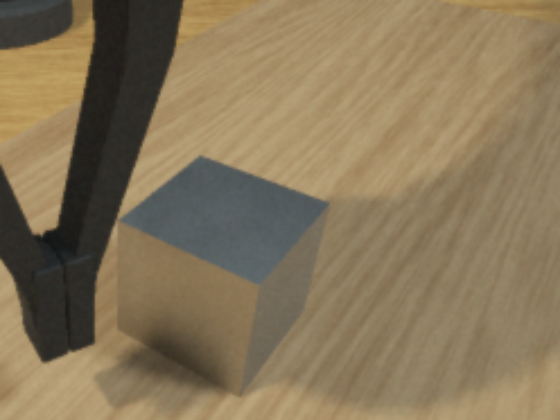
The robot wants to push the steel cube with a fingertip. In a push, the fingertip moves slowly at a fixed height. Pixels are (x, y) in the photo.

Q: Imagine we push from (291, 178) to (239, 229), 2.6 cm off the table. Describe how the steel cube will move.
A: It slides along with almost no turn.
